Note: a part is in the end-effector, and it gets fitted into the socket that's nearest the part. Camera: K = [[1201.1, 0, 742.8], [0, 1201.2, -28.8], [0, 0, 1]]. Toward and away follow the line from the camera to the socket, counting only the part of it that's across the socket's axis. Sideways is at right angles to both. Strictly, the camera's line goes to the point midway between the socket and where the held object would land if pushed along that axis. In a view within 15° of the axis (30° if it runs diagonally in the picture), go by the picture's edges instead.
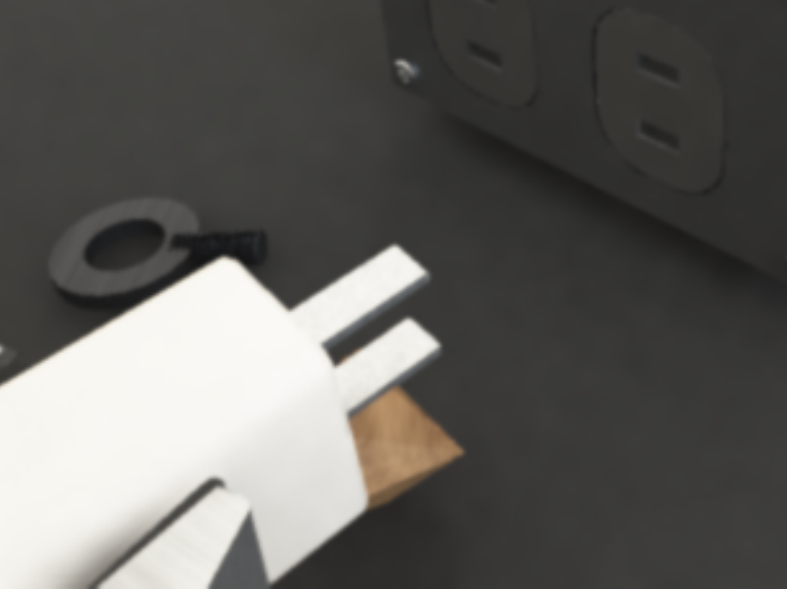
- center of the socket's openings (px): (657, 103)
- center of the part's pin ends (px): (420, 298)
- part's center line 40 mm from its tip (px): (87, 525)
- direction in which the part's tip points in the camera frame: [0.67, -0.40, 0.63]
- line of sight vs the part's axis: 71.3°
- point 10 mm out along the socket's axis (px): (615, 137)
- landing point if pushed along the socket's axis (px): (665, 98)
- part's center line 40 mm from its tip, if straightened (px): (113, 550)
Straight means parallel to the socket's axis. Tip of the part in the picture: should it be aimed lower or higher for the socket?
higher
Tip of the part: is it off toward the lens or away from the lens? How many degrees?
Toward the lens, 6.4°
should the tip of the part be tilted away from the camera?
yes
